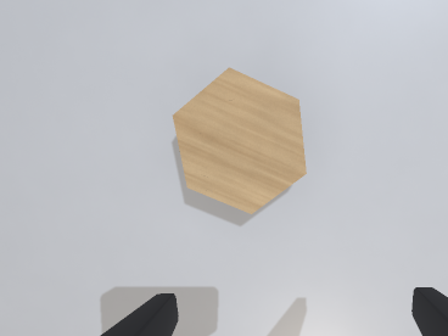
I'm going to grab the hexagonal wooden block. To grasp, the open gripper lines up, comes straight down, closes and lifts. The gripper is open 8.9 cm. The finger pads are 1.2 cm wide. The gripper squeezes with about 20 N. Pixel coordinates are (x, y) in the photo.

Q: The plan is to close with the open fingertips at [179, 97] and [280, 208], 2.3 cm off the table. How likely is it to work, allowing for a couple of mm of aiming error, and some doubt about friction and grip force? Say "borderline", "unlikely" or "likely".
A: likely
